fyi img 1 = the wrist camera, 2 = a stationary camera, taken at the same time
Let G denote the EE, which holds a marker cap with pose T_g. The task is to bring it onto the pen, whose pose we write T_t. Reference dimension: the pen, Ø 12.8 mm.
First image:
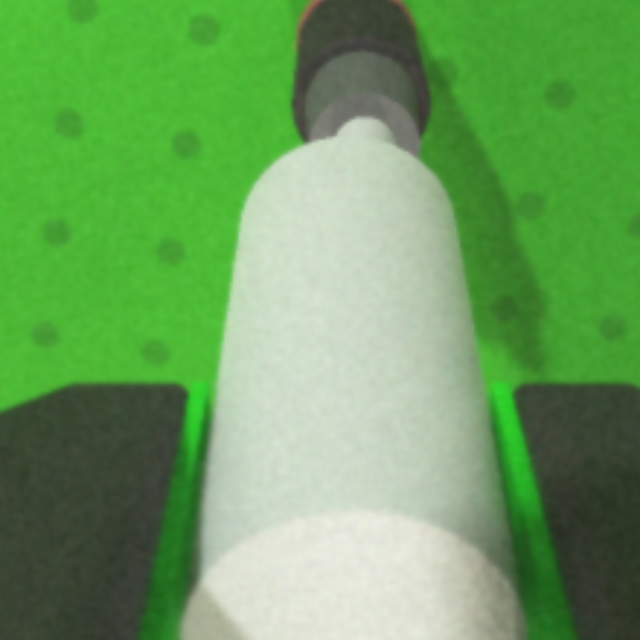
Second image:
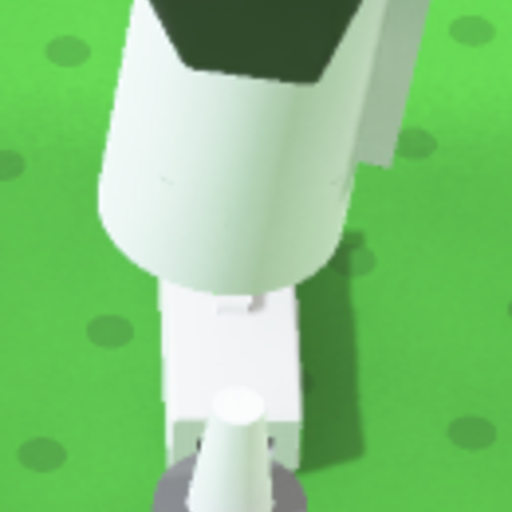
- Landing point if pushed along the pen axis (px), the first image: (345, 156)
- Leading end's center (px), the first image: (347, 234)
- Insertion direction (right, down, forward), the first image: [0.00, -0.38, 0.92]
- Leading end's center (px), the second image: (219, 211)
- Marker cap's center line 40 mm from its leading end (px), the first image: (352, 565)
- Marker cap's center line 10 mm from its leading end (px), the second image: (241, 107)
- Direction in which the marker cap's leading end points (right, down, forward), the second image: [-0.06, 0.62, 0.78]
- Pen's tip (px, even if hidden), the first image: (366, 178)

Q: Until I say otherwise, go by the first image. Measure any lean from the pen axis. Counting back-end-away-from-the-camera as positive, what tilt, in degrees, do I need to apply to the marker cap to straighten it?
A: -5 degrees

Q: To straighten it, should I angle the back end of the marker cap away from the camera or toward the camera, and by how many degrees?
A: Toward the camera, 5 degrees
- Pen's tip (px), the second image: (238, 405)
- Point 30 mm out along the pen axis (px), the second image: (264, 96)
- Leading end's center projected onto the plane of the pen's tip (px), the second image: (203, 420)
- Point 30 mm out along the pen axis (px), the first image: (376, 308)

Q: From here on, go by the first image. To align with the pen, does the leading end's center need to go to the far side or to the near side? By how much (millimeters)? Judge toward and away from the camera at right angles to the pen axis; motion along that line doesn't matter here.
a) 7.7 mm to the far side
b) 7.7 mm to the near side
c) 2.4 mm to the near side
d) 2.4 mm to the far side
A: d
